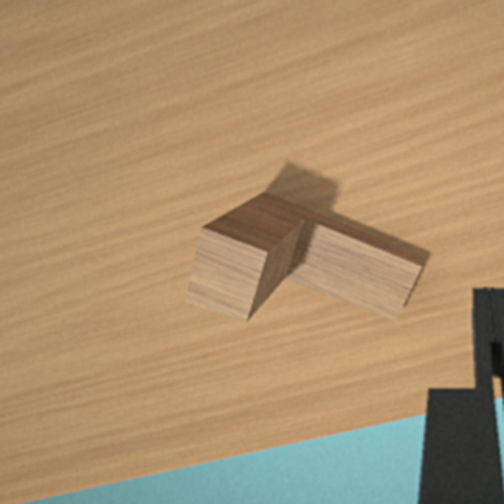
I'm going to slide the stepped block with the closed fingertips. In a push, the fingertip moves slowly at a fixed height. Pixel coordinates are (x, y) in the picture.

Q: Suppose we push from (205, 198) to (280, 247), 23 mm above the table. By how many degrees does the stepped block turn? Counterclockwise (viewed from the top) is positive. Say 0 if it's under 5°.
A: 0
